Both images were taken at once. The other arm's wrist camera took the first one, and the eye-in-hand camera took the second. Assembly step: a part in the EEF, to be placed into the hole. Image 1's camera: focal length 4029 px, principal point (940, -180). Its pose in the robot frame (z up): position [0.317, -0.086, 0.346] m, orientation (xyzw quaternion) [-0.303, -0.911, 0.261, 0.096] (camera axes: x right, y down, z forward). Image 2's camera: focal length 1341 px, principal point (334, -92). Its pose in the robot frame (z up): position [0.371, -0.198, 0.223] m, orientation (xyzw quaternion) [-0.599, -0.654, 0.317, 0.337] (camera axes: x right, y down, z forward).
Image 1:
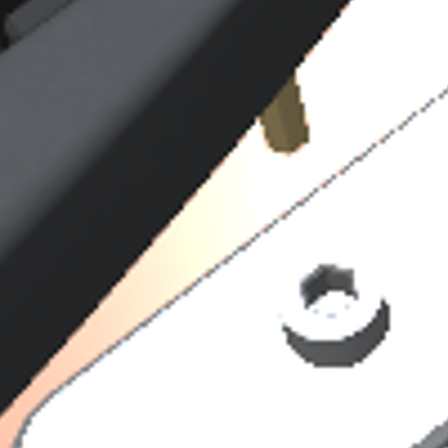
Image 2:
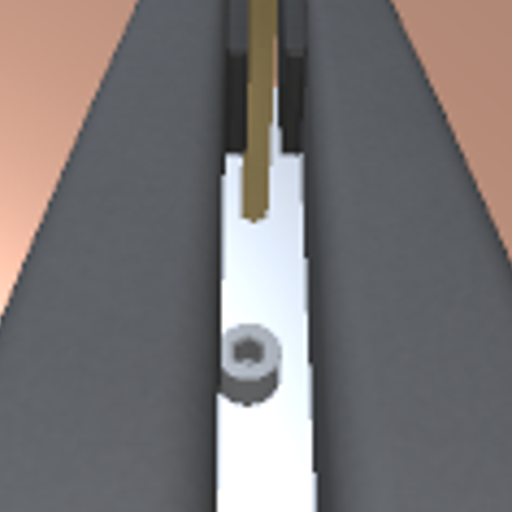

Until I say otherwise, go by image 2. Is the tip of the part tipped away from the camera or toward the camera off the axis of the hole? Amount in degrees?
0°
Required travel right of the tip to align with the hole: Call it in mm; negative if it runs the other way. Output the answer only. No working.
0.0
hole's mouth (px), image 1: (328, 289)
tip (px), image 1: (287, 135)
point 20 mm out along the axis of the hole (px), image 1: (294, 154)
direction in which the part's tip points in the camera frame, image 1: [-0.02, 0.53, 0.85]
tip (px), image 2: (253, 212)
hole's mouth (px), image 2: (248, 350)
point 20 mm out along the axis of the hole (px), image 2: (253, 230)
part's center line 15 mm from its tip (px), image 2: (258, 106)
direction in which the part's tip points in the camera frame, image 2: [-0.06, 0.82, 0.57]
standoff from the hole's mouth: 22.8 mm
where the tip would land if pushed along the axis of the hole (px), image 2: (248, 351)
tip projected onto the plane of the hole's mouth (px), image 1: (327, 290)
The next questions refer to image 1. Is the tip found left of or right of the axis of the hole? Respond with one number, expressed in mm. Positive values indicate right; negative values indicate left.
-0.1
